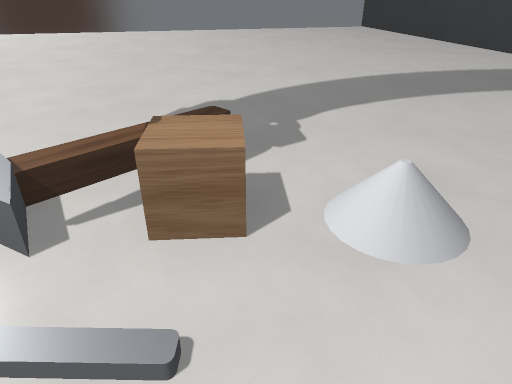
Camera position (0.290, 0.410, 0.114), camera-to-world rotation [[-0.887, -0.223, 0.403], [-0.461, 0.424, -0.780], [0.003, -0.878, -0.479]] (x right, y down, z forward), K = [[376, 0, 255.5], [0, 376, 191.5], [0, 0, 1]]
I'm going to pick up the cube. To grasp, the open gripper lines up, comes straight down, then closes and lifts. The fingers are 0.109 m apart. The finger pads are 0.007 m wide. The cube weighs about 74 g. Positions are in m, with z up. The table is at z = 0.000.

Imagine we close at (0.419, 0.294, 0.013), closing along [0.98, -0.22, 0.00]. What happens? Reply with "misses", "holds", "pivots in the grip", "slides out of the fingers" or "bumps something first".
slides out of the fingers
